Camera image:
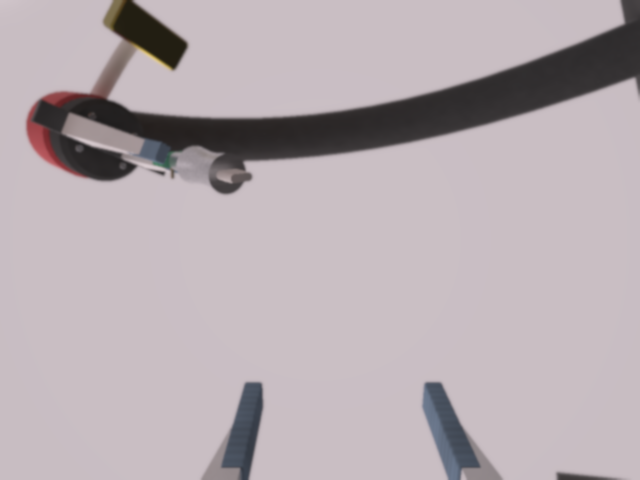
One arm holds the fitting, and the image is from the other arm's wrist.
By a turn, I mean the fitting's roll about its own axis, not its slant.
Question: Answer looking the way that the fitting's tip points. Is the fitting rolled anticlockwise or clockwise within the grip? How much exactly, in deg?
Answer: clockwise, 27 degrees
